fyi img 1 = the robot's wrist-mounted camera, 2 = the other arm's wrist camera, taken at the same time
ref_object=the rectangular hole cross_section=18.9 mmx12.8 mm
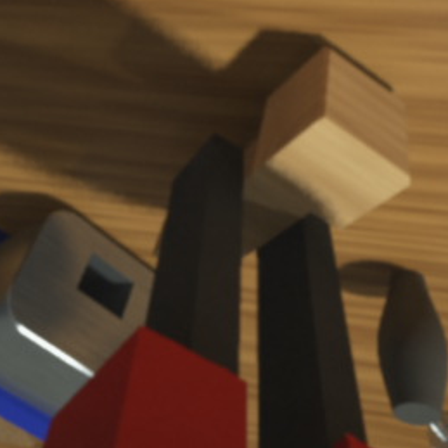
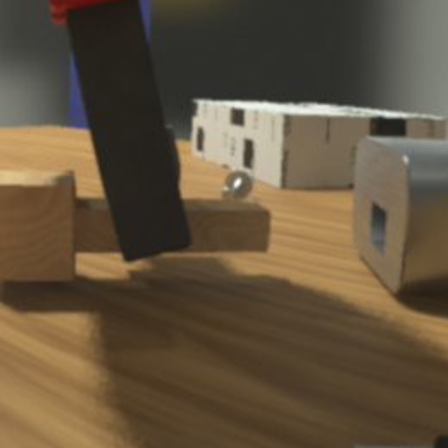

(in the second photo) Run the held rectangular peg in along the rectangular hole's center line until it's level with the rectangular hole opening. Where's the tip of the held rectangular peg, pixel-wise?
(377, 227)

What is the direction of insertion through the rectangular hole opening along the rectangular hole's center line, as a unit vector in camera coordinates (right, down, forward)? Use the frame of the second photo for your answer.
[0.99, 0.04, 0.09]

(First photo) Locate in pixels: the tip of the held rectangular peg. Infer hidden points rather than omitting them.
(182, 253)

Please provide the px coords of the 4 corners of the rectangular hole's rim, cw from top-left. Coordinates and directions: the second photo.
(372, 200), (387, 212), (383, 255), (369, 240)

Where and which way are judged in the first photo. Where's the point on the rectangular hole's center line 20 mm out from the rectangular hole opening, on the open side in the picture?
(148, 267)

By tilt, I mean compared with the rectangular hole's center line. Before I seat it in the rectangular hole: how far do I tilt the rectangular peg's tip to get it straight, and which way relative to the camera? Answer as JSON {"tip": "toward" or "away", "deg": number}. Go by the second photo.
{"tip": "toward", "deg": 12}

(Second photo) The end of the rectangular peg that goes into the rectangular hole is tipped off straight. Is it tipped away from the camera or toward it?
away

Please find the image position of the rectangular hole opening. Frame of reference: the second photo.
(377, 227)

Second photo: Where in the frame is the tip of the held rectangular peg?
(262, 224)

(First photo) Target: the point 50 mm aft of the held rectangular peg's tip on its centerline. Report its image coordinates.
(288, 170)

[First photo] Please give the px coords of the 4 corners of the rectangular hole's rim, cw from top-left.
(92, 252), (134, 283), (121, 320), (76, 288)

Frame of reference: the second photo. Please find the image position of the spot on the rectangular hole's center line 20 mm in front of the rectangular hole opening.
(311, 225)

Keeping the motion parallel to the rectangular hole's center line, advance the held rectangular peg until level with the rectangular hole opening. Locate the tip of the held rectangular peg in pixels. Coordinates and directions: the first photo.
(107, 286)

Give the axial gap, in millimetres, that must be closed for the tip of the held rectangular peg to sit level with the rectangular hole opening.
34.6 mm

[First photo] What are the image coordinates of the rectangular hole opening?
(106, 285)

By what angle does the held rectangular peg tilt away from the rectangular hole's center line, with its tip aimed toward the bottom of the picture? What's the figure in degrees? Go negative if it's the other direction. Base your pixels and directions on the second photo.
-2

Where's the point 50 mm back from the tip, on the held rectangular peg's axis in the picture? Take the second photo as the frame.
(89, 224)
